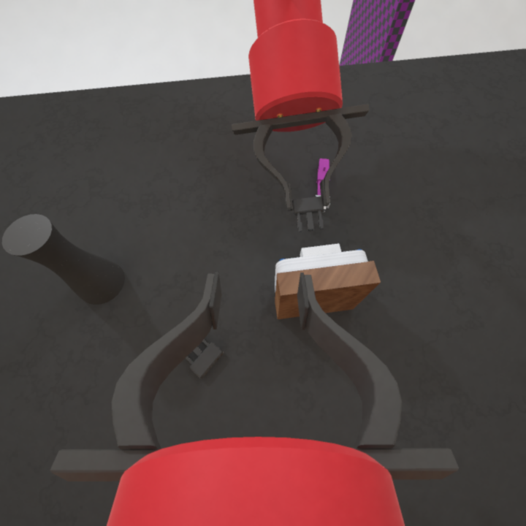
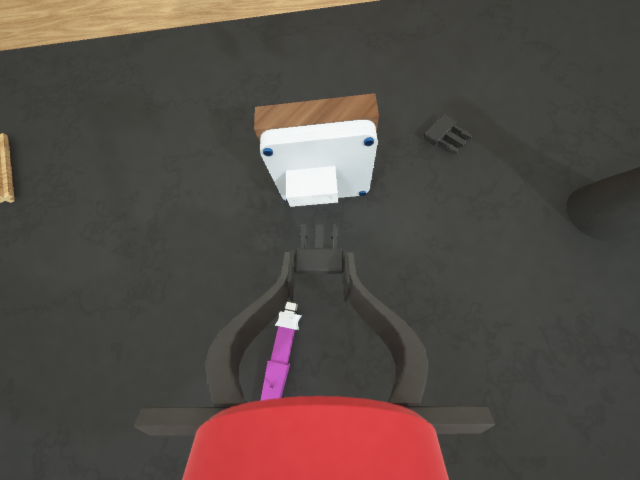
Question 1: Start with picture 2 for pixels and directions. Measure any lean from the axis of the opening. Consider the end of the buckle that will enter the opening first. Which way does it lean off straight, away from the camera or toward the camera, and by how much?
Away from the camera, 9°
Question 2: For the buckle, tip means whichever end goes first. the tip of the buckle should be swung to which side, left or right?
left
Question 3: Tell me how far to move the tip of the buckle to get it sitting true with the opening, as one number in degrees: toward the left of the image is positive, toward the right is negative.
3°
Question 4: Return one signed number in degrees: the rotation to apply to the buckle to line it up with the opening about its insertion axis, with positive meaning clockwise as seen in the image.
-6
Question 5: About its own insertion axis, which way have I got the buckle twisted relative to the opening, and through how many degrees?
Clockwise, through 6 degrees.
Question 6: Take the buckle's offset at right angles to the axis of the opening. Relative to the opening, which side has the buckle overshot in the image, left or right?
Right
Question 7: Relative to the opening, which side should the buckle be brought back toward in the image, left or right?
Left
